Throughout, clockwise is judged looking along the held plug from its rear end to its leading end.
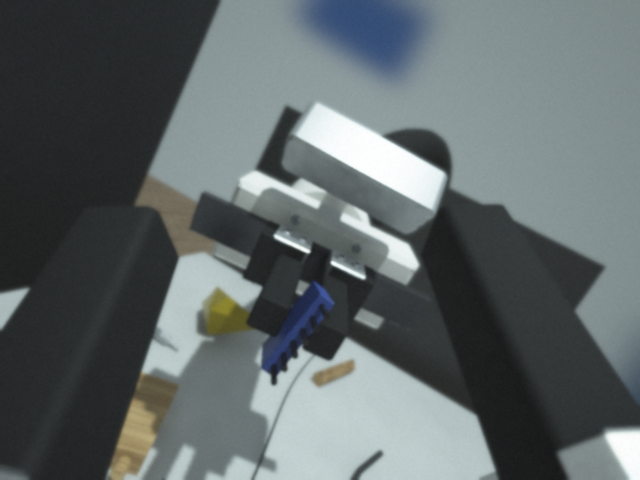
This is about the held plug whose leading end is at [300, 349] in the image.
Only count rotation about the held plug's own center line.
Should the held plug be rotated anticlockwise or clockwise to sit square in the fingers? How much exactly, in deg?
13° clockwise
